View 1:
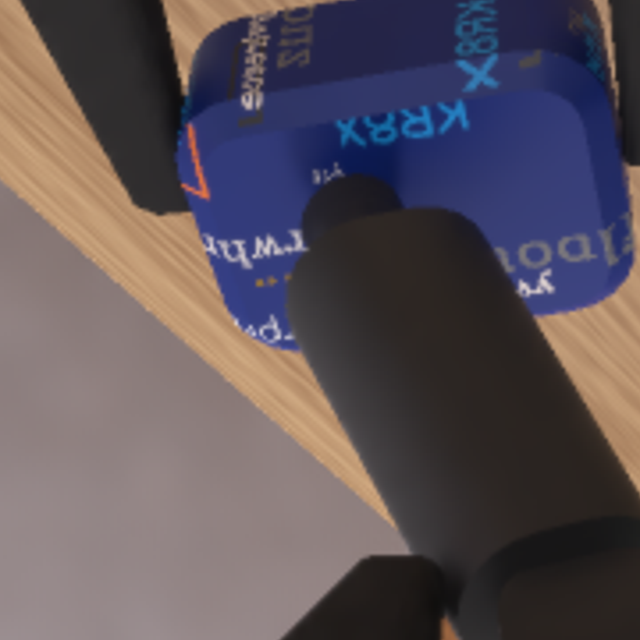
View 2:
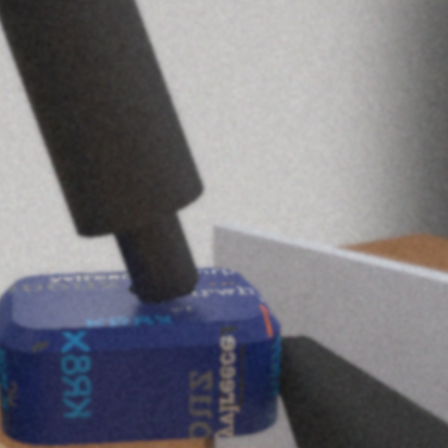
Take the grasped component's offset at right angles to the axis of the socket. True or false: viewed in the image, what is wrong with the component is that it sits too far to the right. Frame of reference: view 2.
True
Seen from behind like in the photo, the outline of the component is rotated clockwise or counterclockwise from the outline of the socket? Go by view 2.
clockwise
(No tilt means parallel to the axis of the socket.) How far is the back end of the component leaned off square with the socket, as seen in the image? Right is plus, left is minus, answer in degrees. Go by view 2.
-18.8°
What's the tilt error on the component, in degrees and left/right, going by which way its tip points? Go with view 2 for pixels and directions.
18.8° right
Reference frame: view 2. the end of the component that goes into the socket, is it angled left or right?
right
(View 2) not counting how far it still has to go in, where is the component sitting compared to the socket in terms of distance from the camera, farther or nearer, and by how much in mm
nearer, 6 mm
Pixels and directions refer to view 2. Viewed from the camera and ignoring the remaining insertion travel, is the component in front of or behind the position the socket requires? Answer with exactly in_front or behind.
in_front
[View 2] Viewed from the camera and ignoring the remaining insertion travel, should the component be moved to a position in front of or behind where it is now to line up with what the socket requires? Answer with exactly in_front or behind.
behind
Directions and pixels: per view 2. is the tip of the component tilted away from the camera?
yes
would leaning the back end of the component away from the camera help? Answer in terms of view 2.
yes
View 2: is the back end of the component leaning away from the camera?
no
